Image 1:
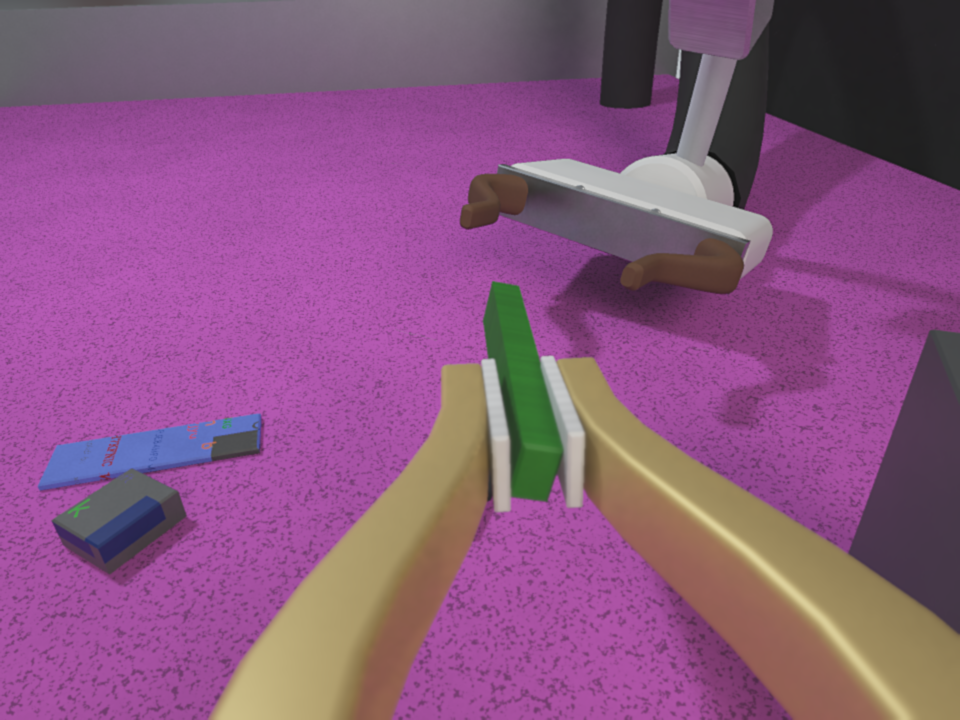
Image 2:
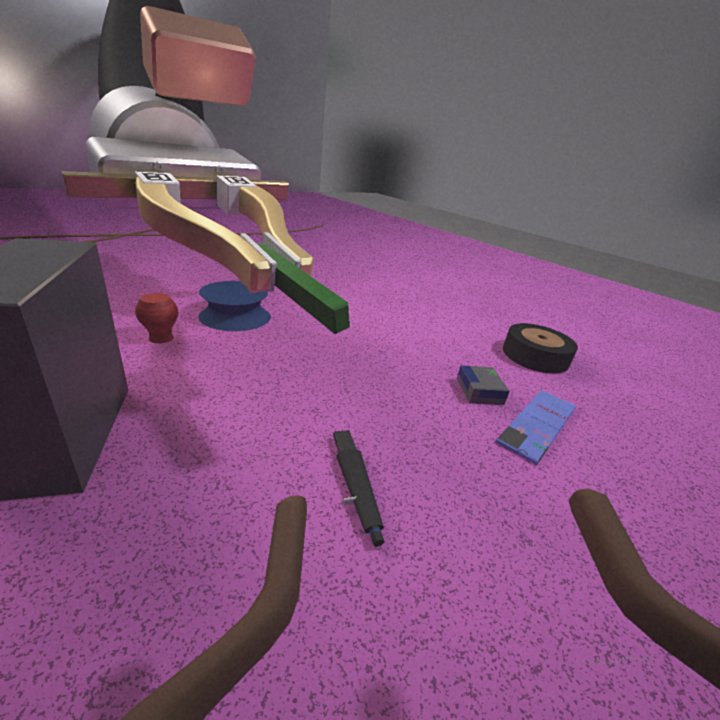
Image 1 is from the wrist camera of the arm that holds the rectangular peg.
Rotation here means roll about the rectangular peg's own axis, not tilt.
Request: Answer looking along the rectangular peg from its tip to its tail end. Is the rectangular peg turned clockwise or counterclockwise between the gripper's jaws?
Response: Counterclockwise

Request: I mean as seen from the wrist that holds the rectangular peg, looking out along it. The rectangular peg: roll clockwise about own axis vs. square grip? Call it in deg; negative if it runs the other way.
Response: 14

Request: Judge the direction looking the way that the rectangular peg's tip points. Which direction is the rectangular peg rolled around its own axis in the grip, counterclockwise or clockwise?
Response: Clockwise

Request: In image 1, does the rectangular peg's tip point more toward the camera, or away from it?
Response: Away

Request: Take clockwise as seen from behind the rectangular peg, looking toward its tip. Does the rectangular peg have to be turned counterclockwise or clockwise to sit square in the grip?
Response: Counterclockwise
